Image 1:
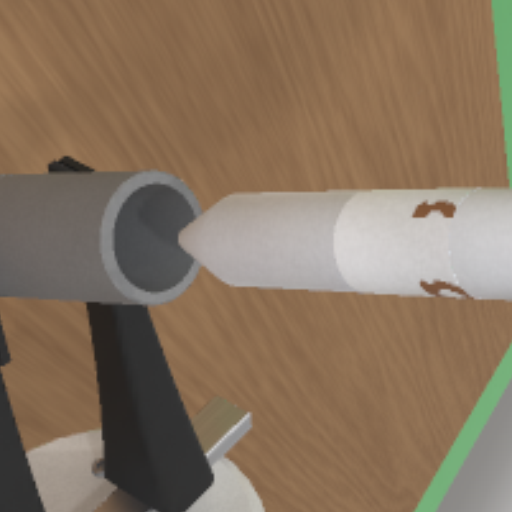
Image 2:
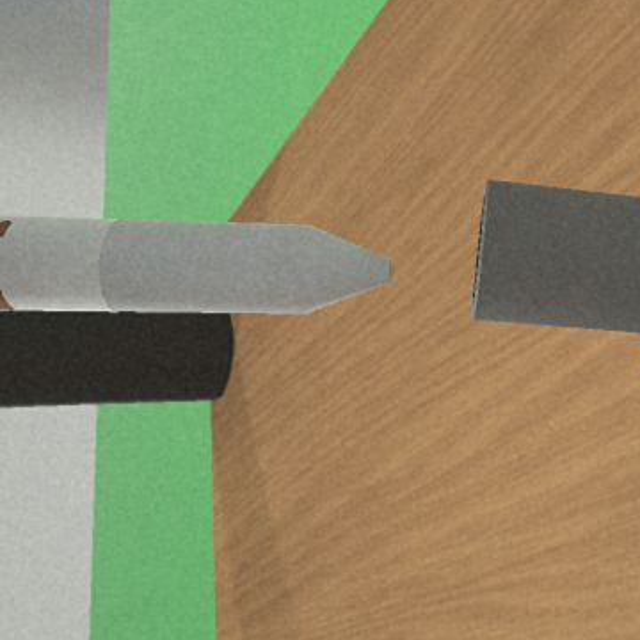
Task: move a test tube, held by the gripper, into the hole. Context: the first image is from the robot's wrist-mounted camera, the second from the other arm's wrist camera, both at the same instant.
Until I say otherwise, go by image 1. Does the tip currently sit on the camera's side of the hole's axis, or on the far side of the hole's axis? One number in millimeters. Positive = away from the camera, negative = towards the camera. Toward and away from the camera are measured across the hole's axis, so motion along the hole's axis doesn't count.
-5.4
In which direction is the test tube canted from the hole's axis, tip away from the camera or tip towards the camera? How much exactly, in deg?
5° away
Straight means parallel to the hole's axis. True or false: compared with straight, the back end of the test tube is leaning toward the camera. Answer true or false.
true
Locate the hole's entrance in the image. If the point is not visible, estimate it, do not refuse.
[157, 238]
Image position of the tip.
[187, 238]
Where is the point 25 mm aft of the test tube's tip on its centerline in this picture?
[305, 240]
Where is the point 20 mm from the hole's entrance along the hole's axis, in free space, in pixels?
[250, 239]
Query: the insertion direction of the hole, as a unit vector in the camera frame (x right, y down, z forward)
[-0.85, 0.00, 0.52]
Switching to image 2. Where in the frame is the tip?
[390, 271]
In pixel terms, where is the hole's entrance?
[478, 249]
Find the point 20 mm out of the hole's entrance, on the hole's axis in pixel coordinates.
[338, 235]
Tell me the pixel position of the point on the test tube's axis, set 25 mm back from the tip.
[211, 267]
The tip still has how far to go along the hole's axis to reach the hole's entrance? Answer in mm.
12.5 mm
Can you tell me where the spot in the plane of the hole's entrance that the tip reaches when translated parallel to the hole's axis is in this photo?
[475, 278]
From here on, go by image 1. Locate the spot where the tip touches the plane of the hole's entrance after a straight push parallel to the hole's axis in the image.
[129, 237]
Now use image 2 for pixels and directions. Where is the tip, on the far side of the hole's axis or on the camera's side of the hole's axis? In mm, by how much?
2.9 mm to the far side
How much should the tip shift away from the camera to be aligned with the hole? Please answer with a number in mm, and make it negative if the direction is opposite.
-2.9
